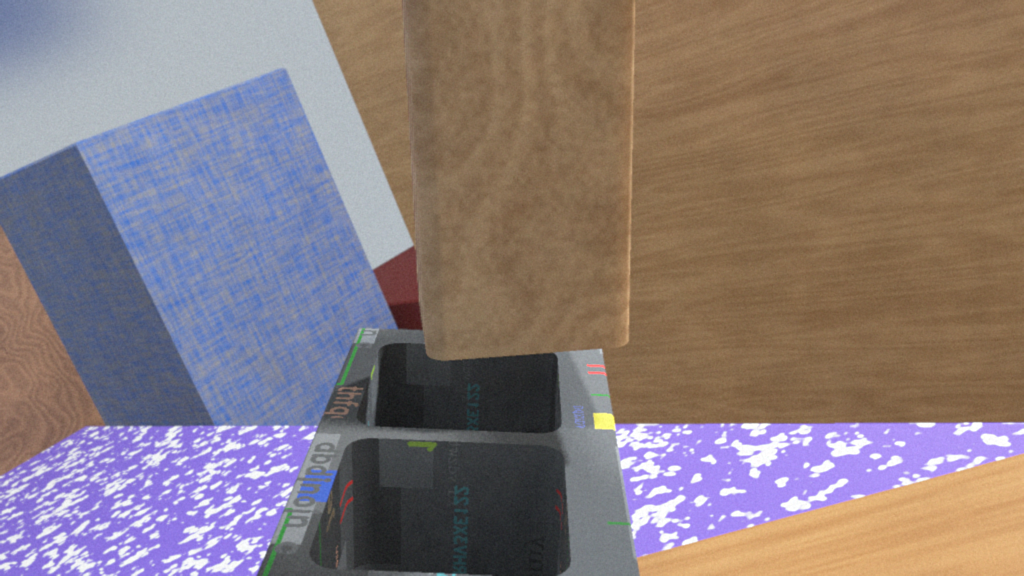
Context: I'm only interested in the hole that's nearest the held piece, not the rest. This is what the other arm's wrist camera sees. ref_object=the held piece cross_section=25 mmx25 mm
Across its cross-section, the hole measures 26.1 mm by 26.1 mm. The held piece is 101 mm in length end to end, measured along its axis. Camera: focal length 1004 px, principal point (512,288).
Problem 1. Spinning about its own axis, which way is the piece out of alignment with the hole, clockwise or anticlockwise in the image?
It's out anticlockwise.
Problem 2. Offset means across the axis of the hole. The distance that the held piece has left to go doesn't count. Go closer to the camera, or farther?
Farther.
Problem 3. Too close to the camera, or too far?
Too close.
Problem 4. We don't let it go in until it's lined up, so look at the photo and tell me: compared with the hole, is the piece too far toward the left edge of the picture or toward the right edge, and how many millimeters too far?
Toward the right edge, 7 mm
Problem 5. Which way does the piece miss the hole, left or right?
right
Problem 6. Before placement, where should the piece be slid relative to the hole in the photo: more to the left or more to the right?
It should be slid more to the left.
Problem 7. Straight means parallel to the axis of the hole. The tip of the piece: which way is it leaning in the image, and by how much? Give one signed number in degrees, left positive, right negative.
-3°
